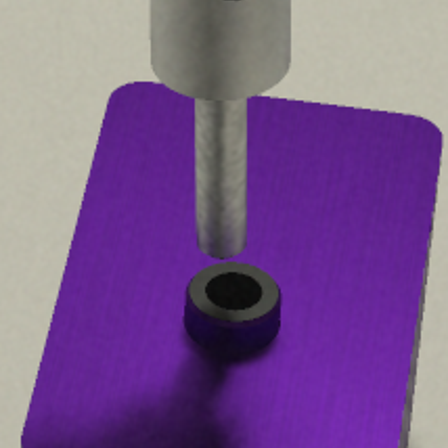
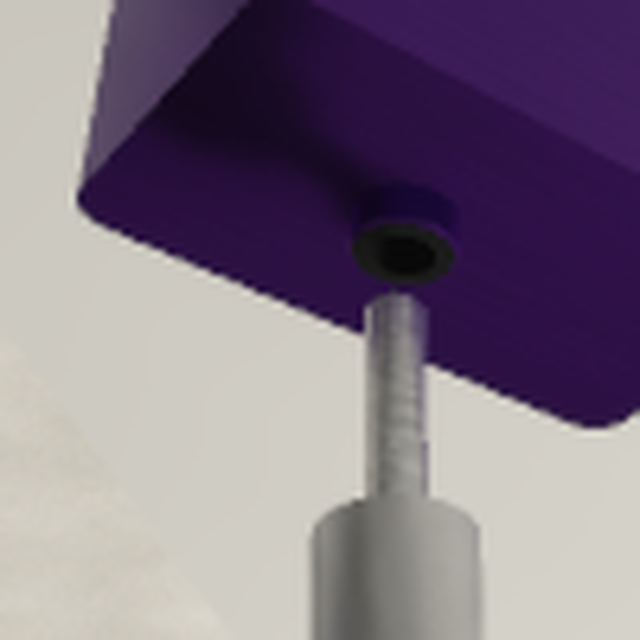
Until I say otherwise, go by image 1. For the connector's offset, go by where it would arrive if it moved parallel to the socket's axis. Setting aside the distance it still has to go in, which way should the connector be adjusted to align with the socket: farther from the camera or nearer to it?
Farther
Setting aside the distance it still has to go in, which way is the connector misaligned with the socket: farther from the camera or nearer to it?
Nearer
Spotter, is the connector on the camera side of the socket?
Yes
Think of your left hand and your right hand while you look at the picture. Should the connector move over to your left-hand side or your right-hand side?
It should move over to the right-hand side.
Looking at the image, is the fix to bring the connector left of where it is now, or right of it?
The fix is to bring it right.
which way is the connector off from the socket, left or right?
left
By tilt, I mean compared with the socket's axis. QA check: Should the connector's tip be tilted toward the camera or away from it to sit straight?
The tip should be tilted 3° away from the camera.
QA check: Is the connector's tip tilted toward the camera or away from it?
The tip is tilted 3° toward the camera.
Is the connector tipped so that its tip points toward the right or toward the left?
Its tip points toward the right.
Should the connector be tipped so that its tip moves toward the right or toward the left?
Its tip should move toward the left.
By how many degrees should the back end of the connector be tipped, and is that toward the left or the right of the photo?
3°, toward the right.
